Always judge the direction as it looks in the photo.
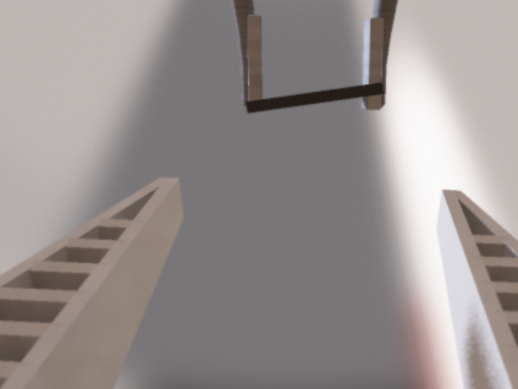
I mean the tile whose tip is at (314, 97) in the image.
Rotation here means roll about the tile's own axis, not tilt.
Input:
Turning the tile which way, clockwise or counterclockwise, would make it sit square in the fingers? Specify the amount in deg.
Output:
8° clockwise
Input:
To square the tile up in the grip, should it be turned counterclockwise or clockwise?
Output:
clockwise
